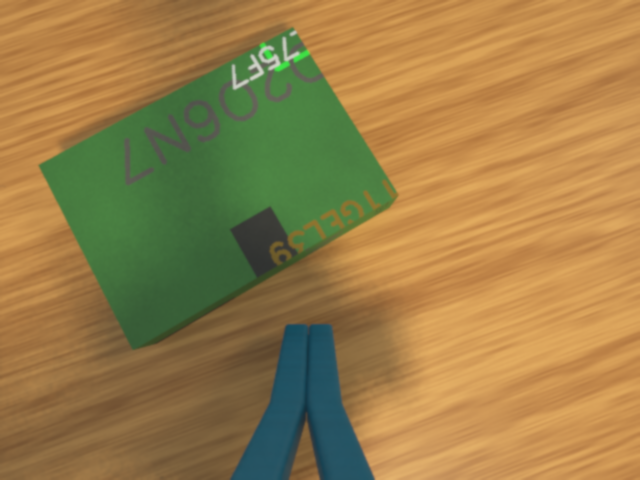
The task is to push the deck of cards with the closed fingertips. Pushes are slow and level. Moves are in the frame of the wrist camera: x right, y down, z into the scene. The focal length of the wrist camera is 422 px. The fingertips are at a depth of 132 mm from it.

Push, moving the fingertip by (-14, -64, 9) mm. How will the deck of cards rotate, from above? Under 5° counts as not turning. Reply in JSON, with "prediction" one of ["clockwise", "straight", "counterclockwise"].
{"prediction": "counterclockwise"}

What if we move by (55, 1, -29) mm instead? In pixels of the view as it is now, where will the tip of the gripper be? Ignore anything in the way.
(530, 365)

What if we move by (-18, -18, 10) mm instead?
(256, 276)

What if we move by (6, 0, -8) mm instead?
(330, 341)
